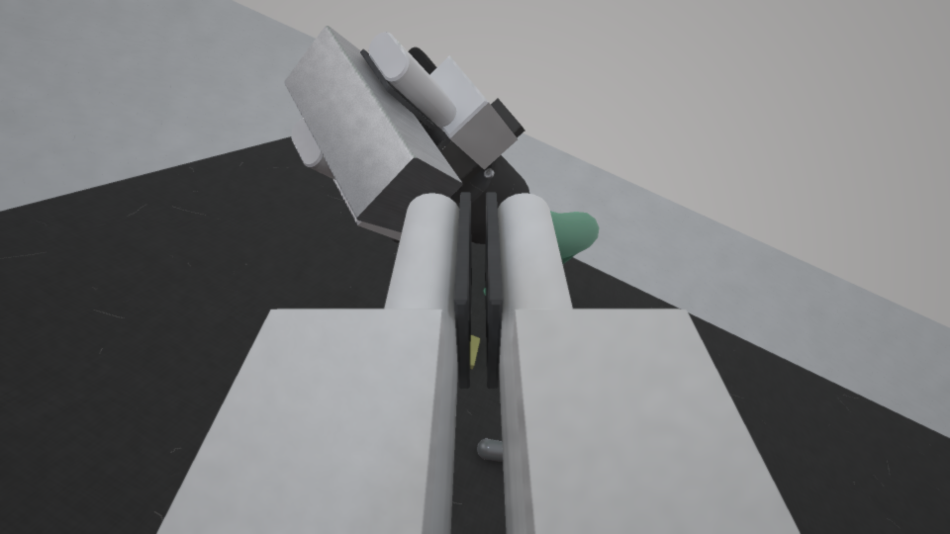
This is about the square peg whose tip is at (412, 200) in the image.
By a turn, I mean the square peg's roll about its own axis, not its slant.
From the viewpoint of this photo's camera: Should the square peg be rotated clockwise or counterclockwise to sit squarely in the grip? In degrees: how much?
clockwise, 4.5 deg
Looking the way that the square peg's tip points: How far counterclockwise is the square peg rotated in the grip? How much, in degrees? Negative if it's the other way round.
-4.5
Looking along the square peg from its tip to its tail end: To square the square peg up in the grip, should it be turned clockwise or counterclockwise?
clockwise
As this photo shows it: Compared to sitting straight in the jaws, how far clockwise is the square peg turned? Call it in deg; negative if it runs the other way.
-4.5
